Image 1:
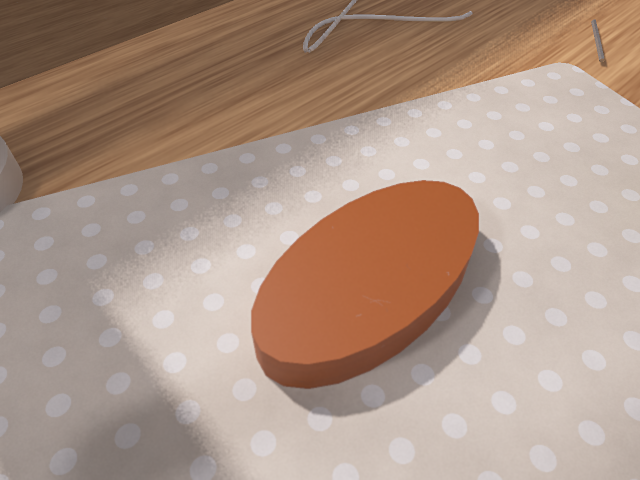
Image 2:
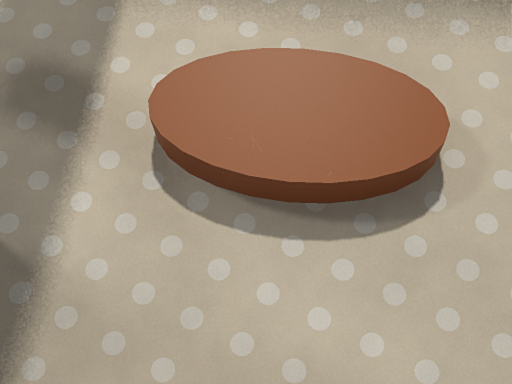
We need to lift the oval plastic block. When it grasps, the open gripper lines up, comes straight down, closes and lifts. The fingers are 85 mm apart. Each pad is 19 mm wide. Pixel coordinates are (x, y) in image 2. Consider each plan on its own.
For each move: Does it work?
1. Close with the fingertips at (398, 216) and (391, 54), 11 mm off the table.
Yes.
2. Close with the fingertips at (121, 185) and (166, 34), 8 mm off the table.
No.
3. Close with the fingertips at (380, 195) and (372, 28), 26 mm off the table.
No.
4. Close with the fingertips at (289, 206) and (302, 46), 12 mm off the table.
Yes.
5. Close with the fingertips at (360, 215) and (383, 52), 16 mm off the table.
Yes.
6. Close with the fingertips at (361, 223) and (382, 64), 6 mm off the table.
Yes.
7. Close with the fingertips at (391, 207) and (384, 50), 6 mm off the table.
Yes.
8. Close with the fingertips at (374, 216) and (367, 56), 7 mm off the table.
Yes.
